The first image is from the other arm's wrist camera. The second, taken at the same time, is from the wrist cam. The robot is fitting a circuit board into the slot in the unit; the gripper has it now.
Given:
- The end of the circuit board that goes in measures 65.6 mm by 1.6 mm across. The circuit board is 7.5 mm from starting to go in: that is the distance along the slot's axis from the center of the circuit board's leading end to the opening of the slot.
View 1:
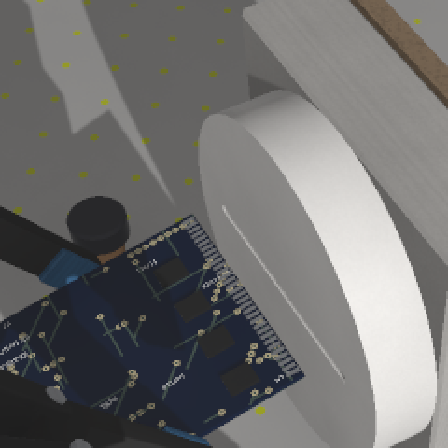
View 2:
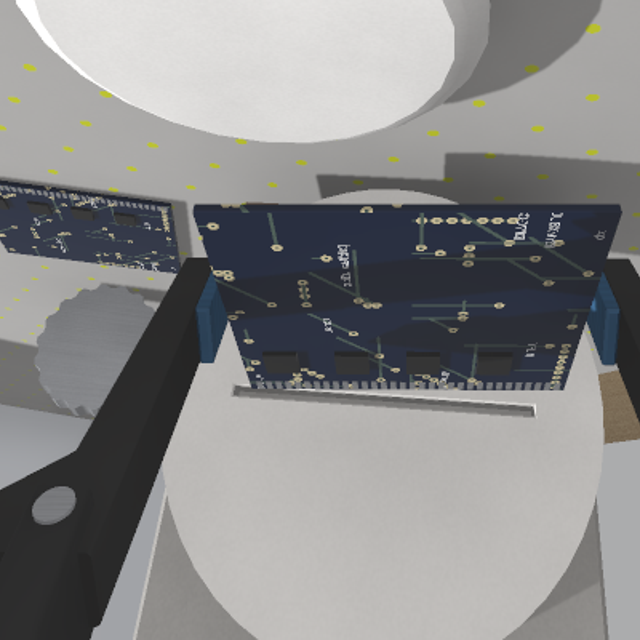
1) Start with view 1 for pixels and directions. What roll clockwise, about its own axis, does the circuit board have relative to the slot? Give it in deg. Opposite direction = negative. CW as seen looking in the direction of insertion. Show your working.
Across its leading end, its midline runs from (195, 218) to (302, 371)
Matched to the slot, that would run from (193, 213) to (304, 375)
So it's rolled about 4° counterclockwise
Answer: -4

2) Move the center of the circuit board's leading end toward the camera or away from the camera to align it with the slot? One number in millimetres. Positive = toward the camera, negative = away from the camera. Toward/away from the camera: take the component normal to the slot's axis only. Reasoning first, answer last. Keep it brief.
Leading end at (245, 290), slot at (281, 289)
Gap along the axis ≈ 7.5 mm
Pushed straight in, it lands at (271, 279)
Its miss has a component of 4.7 px away from the camera
Scale that way ≈ 1.02 px/mm
Offset = 4.7 / 1.02 = 4.6 mm
Answer: 4.6

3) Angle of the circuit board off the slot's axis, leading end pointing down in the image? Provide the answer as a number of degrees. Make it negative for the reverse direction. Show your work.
Leading end at (245, 290)
50 mm back along its center line: (77, 387)
If it were straight, that would be at (67, 368)
The difference has a component of 21.6 px down in the image
At about 4.01 px/mm, that's 21.6 / 4.01 = 5.4 mm
Its back end leans asin(5.4 / 50) = 6° that way, so its leading end points up in the image
Answer: -6

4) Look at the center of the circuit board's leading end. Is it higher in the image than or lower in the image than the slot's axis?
higher

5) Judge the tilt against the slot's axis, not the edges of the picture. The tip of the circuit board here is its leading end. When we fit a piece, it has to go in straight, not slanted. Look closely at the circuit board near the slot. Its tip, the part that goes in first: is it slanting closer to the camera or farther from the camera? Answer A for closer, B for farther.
A

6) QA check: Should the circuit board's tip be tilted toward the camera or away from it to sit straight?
The tip should be tilted 8° away from the camera.
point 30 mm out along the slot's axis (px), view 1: (176, 335)
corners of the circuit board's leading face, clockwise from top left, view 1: (194, 216), (301, 370), (303, 373), (196, 219)
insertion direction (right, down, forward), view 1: [0.87, -0.43, 0.26]
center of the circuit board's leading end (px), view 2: (406, 386)
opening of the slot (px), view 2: (381, 400)
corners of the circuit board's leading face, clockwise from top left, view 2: (258, 381), (556, 383), (557, 390), (257, 389)
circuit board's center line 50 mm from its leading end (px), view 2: (406, 259)
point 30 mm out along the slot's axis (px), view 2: (375, 365)
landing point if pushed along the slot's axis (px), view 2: (407, 394)

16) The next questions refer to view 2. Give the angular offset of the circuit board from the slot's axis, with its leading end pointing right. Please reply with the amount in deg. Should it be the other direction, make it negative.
-1
